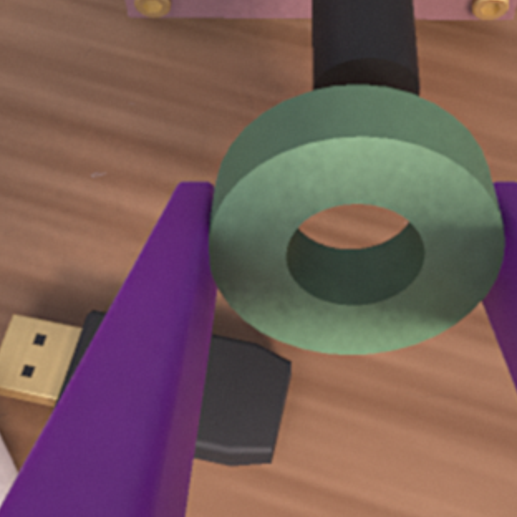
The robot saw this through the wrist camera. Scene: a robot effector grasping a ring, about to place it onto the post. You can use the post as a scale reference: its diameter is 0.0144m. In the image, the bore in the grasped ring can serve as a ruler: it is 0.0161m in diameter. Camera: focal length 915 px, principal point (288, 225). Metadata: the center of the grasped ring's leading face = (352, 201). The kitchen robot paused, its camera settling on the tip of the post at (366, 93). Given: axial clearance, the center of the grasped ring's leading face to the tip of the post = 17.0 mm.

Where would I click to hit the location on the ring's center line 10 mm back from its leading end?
(355, 255)
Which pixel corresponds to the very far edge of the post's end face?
(366, 124)
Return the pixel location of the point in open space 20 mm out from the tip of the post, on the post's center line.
(371, 222)
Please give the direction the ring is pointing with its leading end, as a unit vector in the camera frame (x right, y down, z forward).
[0.02, -0.66, 0.75]
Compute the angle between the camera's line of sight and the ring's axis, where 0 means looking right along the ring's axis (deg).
39.6°
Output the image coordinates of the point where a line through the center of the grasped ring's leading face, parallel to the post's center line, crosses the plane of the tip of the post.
(348, 92)
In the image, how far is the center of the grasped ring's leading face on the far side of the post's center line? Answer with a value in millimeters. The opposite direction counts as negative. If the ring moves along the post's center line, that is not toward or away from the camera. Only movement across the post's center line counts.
-0.3
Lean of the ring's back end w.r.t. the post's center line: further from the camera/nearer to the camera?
nearer
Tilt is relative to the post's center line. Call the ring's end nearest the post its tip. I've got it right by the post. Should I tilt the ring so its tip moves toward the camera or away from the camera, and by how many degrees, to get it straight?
Tip toward the camera, 19.4°
